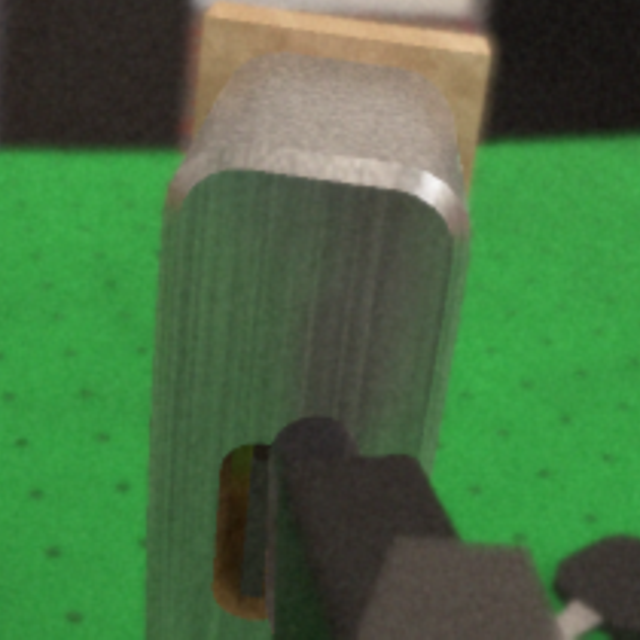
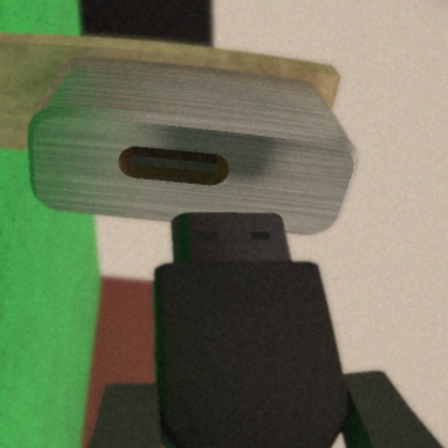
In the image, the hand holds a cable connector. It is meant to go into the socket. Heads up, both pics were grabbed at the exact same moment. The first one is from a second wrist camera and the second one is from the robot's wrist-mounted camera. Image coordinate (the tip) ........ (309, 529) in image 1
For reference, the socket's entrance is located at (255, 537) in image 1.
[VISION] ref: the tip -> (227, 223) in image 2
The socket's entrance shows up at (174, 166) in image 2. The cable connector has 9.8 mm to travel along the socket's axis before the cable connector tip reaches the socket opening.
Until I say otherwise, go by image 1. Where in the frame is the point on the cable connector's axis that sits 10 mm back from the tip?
(337, 612)

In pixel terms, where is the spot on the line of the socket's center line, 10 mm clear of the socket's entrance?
(241, 615)

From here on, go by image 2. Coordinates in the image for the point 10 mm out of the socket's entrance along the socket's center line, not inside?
(173, 197)

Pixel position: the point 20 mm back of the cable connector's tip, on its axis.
(242, 328)

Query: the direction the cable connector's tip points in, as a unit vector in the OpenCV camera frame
[0.00, -0.77, 0.63]

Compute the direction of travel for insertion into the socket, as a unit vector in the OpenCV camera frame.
[0.08, -0.60, 0.80]

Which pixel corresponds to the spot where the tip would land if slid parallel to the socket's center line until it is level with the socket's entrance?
(223, 191)

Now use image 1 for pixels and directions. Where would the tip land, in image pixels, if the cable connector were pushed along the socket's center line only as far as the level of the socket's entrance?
(317, 454)

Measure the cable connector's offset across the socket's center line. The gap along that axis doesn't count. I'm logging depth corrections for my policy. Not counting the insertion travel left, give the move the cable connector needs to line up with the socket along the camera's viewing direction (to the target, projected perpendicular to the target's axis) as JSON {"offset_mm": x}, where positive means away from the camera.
{"offset_mm": 9.9}

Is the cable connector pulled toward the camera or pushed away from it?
pulled

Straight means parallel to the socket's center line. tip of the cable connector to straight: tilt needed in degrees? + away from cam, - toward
-6°

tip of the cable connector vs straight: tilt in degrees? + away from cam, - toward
+6°

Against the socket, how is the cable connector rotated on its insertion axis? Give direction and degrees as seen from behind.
Anticlockwise 3°

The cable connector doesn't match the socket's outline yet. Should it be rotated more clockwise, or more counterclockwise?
It should be rotated more clockwise.

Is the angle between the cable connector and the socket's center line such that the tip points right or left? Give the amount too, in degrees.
13° left

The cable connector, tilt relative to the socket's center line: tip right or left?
Left
